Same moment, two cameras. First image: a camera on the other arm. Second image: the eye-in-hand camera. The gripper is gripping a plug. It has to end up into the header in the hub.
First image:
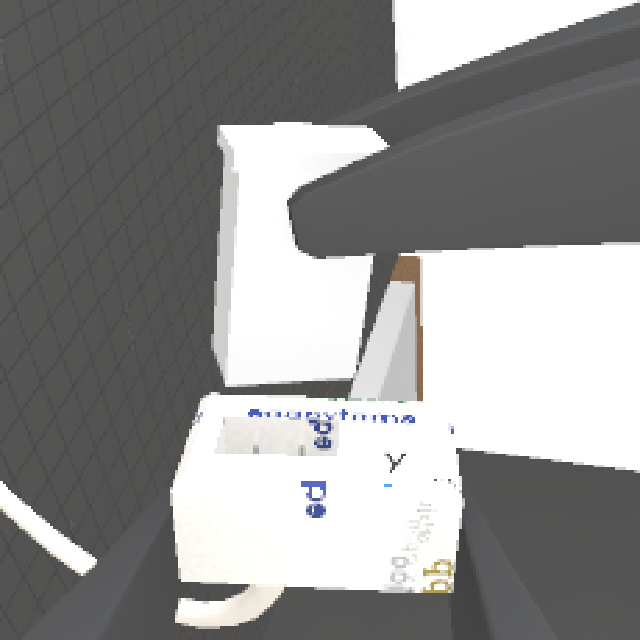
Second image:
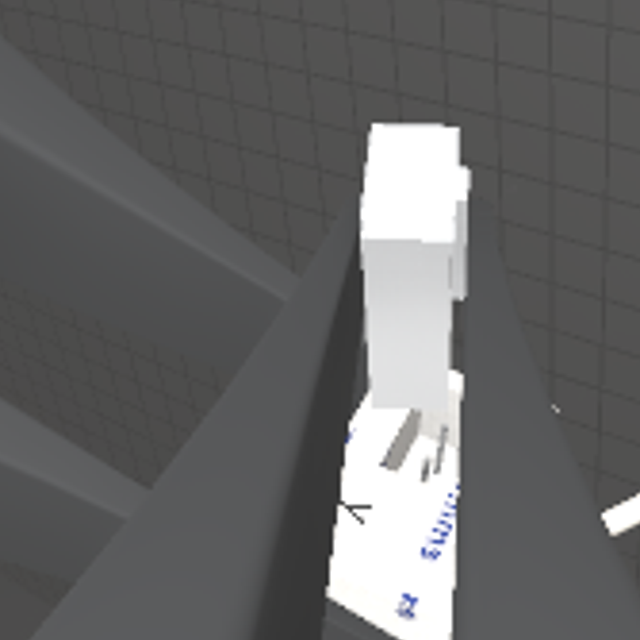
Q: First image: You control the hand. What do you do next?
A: Swing the plug's tail end 5.4° left and 4.6° away from the camera, pivoting on its tip. Twist it 19.0° clockwise, as seen from its tail end. Shift the plug 0.6 mm left and 4.2 mm away from the camera. Then slide it straight in.

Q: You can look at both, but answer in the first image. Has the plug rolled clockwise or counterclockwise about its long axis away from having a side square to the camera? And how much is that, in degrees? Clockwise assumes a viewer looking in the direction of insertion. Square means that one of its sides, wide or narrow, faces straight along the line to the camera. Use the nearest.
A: Counterclockwise, 16.3°

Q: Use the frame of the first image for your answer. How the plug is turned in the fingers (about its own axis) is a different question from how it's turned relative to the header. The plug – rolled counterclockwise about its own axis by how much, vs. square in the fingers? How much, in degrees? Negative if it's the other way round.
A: 0.0

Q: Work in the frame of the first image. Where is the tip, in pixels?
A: [282, 364]

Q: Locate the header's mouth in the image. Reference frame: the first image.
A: [278, 436]

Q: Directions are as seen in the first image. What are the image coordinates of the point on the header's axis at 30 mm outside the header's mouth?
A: [275, 209]

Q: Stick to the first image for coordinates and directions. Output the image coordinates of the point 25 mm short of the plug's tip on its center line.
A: [303, 160]

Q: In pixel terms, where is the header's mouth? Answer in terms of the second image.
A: [437, 434]

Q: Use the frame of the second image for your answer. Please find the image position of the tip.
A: [412, 358]

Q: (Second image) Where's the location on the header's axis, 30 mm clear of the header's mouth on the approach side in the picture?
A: [469, 250]

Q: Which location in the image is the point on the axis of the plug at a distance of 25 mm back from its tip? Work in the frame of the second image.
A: [410, 198]

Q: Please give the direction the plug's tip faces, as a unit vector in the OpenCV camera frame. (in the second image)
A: [0.00, 0.71, 0.71]

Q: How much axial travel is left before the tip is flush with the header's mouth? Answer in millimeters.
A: 12.4 mm

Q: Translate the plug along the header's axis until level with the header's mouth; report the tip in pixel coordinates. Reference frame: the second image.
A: [403, 428]

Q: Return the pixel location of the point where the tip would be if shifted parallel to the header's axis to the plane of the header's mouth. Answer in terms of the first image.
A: [283, 453]
